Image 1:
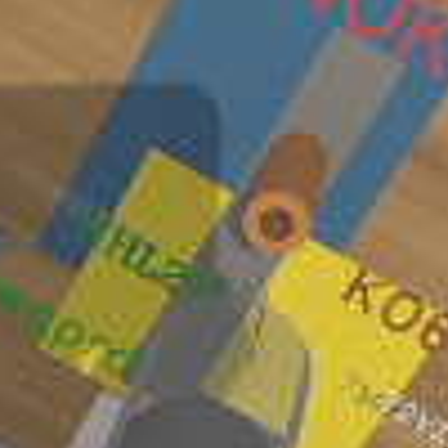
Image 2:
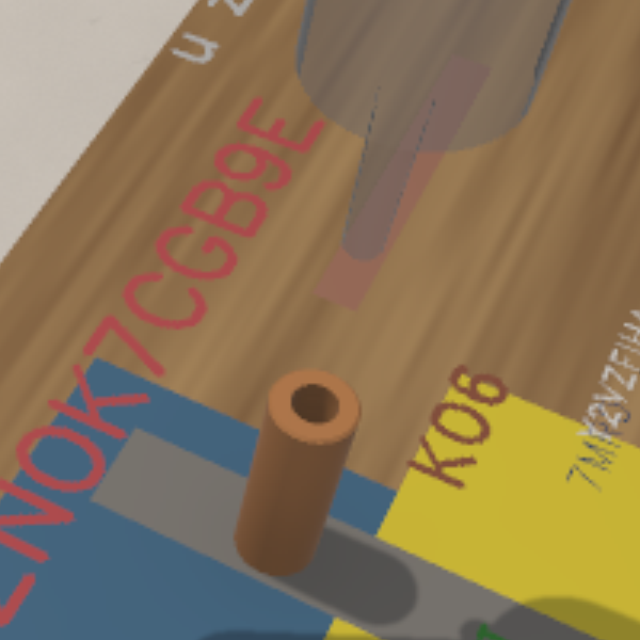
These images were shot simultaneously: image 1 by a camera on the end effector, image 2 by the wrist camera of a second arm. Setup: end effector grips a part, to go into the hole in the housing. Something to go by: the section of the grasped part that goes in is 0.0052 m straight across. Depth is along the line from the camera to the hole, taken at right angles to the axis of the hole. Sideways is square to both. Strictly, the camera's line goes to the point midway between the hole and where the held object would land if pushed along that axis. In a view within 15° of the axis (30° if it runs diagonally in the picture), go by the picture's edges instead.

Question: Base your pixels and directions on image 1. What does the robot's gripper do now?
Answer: It's lined up and straight, so guide it straight in.
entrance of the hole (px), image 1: [276, 224]
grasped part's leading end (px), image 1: [253, 294]
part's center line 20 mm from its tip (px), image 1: [232, 355]
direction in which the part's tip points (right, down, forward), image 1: [0.22, -0.41, 0.89]
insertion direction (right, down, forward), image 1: [0.22, -0.41, 0.89]
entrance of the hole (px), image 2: [315, 403]
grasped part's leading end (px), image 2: [362, 245]
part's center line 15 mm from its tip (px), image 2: [393, 137]
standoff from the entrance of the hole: 27 mm
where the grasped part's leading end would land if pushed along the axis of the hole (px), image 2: [315, 404]
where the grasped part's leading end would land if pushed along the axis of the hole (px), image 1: [276, 224]
